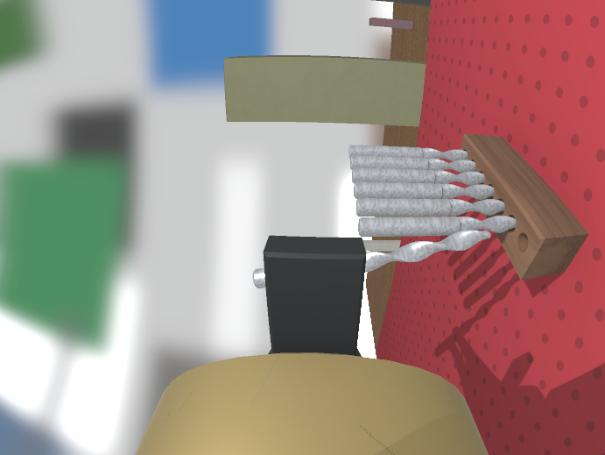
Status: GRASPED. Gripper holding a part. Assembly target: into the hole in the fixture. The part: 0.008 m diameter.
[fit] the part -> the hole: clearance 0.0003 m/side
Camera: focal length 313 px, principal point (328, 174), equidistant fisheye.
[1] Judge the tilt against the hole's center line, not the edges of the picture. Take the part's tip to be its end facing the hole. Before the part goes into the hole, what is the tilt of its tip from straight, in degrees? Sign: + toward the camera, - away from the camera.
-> +6°

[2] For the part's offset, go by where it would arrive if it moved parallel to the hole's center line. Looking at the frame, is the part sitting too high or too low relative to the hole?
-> Too high

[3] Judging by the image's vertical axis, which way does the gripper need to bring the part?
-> Down

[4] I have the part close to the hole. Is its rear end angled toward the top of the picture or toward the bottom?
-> Bottom

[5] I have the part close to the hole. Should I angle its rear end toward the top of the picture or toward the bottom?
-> Top
